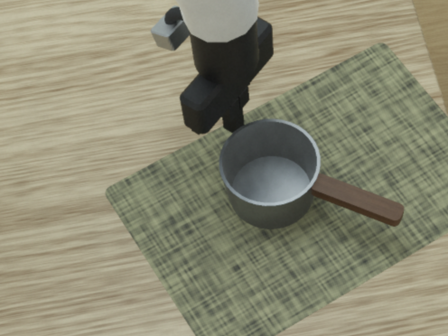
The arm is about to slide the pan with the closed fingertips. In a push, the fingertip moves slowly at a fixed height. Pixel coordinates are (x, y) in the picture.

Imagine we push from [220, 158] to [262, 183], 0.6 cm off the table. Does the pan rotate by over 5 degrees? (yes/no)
no
